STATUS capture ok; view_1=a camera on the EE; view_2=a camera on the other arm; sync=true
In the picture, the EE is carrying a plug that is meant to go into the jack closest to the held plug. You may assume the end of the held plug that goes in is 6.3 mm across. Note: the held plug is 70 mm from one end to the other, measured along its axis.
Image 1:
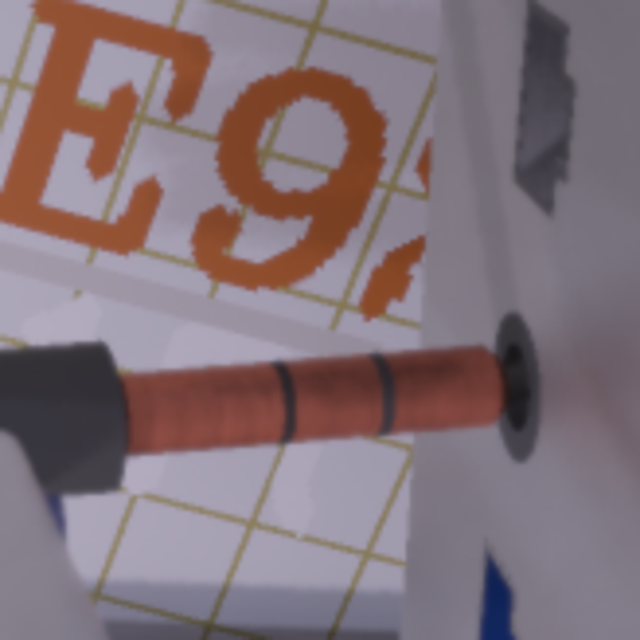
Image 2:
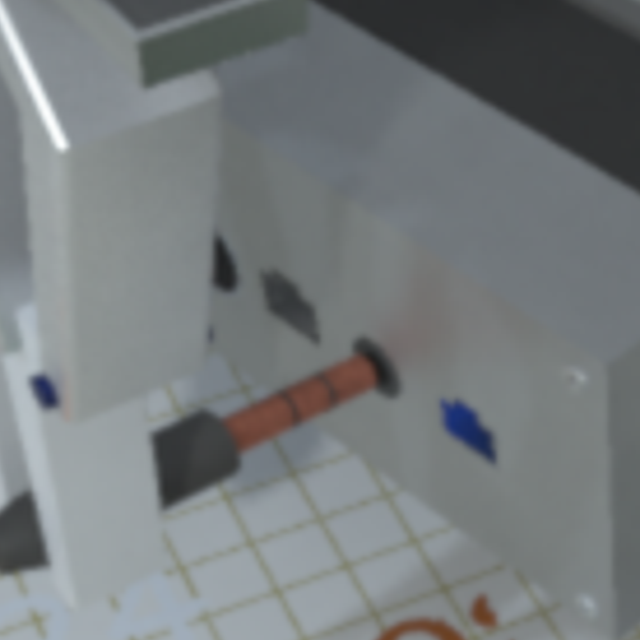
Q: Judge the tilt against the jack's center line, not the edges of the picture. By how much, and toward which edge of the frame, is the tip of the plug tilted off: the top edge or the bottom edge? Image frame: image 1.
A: 2° toward the top edge
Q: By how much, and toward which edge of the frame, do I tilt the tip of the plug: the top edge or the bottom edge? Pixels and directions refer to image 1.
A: 2° toward the bottom edge
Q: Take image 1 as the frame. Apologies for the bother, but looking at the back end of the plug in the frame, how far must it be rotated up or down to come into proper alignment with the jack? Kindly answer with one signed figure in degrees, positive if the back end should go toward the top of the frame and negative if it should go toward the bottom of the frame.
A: +2°
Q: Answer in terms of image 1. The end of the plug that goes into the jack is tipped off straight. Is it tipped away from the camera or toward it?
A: away
